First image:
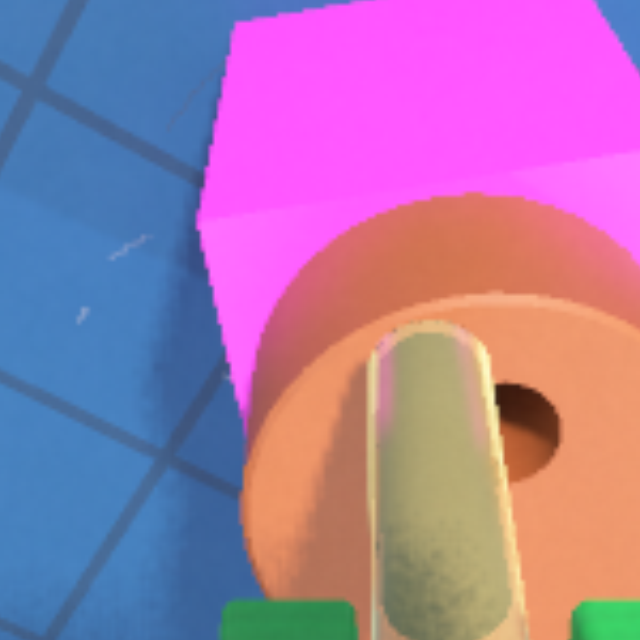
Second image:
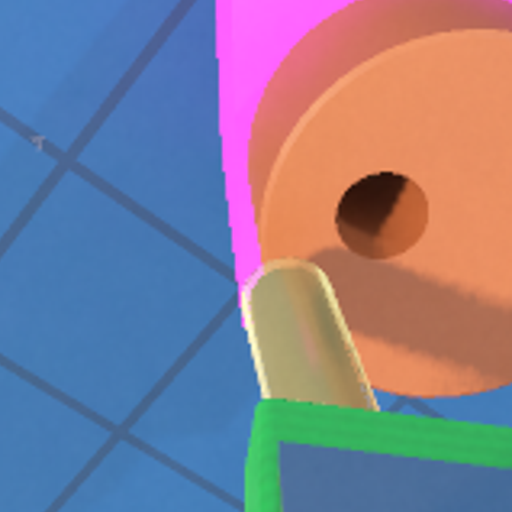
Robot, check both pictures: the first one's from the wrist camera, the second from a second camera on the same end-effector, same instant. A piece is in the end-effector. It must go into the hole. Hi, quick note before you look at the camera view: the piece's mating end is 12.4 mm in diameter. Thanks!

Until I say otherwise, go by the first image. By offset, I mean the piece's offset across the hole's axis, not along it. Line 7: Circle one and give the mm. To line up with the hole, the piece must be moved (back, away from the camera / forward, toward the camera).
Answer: Back, away from the camera, 15 mm
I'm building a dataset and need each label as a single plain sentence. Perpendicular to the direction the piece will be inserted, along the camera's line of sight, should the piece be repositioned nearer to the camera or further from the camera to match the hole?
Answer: It should be repositioned further from the camera.
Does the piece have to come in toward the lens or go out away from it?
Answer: out
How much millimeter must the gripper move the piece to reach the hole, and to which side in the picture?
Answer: 6 mm to the right
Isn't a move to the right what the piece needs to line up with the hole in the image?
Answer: Yes
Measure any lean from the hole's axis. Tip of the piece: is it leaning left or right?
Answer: Right.
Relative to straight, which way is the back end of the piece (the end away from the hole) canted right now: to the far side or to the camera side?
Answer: Far side
